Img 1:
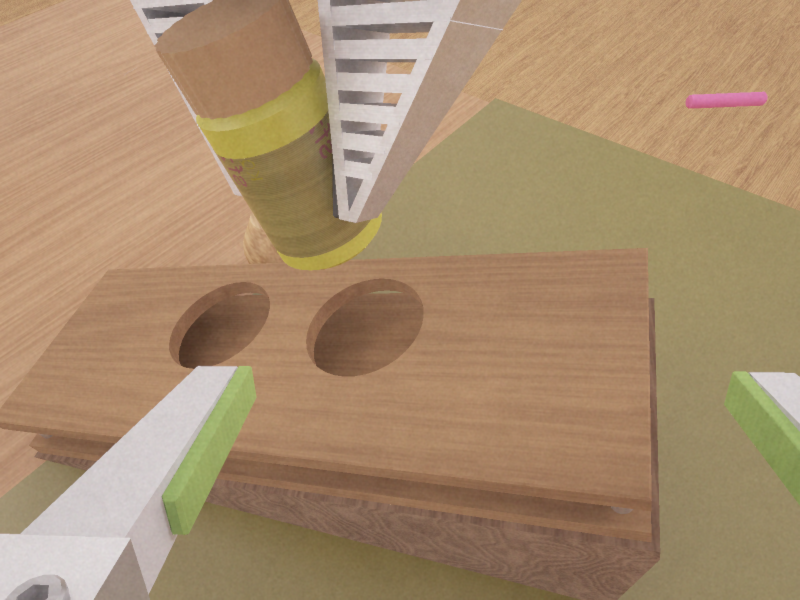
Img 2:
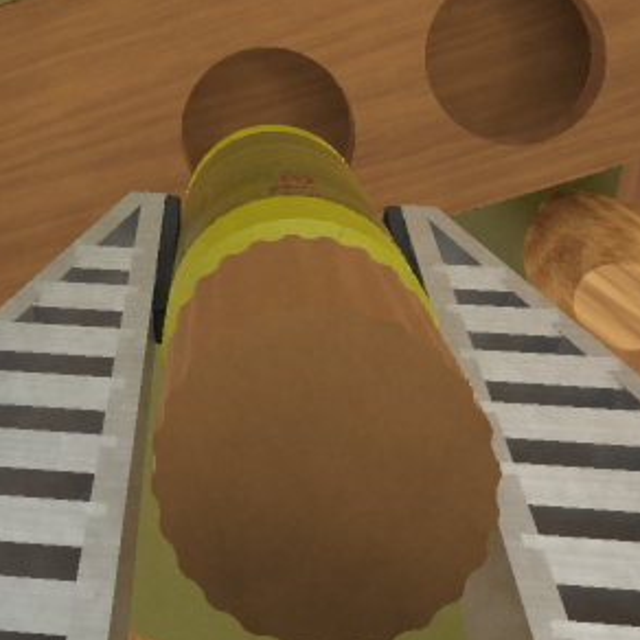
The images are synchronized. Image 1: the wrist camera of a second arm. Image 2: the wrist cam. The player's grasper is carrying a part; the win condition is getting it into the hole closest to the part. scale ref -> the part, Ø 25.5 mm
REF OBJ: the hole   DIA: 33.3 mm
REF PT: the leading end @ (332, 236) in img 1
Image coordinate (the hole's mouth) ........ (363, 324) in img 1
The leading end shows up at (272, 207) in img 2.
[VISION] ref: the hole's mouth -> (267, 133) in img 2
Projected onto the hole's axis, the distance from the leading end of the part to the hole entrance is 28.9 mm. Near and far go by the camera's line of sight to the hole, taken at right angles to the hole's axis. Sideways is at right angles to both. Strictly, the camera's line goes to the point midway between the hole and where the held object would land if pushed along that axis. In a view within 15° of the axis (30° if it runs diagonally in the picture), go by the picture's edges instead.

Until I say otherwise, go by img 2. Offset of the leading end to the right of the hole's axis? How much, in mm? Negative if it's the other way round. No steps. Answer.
-1.9
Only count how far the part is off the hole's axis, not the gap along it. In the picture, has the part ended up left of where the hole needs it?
Yes
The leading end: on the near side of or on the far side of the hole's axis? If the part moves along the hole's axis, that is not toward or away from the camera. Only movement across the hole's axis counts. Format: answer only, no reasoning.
far side
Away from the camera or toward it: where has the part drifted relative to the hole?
Away from it
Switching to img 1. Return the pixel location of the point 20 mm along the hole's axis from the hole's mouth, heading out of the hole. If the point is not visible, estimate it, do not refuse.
(335, 272)
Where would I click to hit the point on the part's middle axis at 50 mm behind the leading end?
(222, 23)
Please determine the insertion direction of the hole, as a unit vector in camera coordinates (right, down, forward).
[0.30, 0.65, 0.69]
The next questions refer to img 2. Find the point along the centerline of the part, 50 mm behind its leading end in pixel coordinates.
(321, 465)
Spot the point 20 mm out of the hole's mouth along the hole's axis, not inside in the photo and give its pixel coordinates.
(275, 165)
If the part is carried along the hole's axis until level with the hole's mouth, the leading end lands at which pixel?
(261, 152)
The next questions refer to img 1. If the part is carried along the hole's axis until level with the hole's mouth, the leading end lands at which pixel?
(374, 315)
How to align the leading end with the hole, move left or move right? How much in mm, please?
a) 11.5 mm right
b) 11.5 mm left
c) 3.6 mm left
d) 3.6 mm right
c
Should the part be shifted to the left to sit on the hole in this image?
Yes
